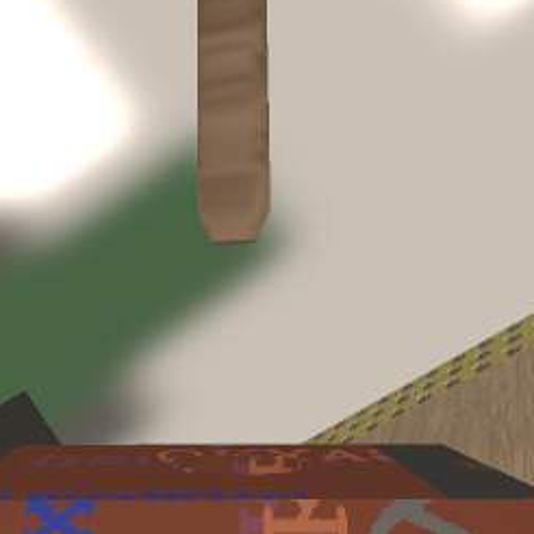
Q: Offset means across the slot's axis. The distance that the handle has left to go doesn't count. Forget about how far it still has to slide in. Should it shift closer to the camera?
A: Yes
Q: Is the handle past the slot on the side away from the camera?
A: Yes
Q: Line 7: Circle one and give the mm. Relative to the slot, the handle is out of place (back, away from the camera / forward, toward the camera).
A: Back, away from the camera, 18.6 mm
